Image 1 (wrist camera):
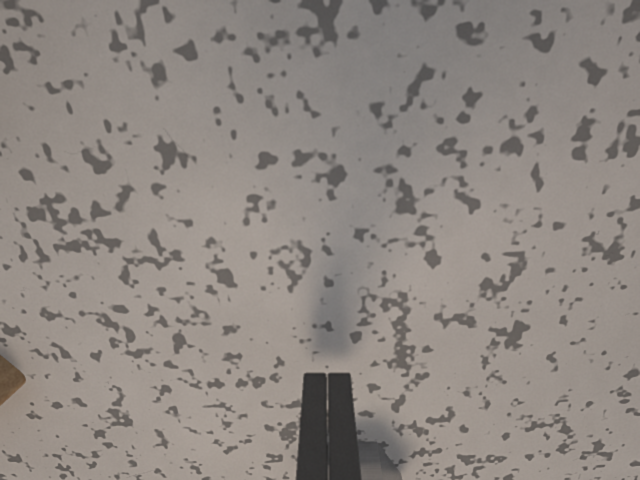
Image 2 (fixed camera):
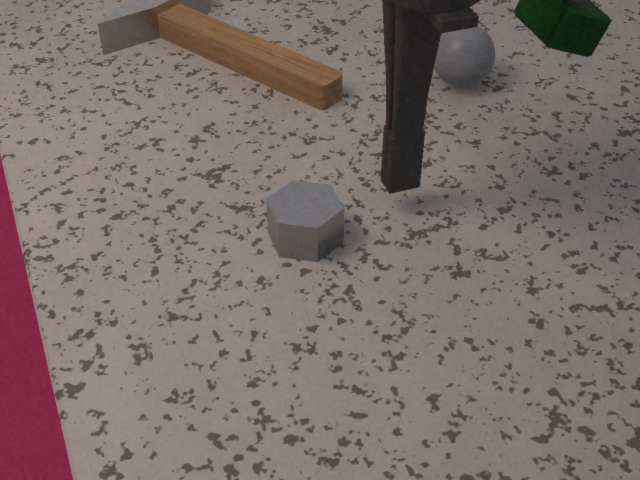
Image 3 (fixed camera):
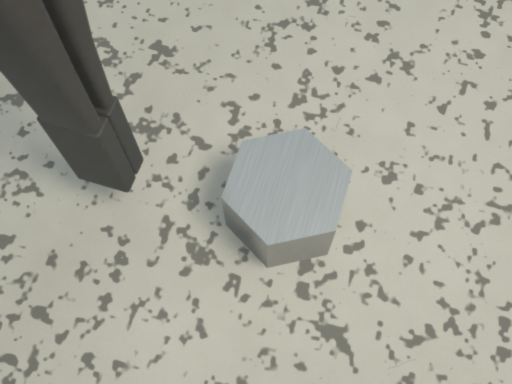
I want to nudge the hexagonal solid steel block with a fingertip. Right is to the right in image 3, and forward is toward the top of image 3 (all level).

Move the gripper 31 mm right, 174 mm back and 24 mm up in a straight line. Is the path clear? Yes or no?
Yes
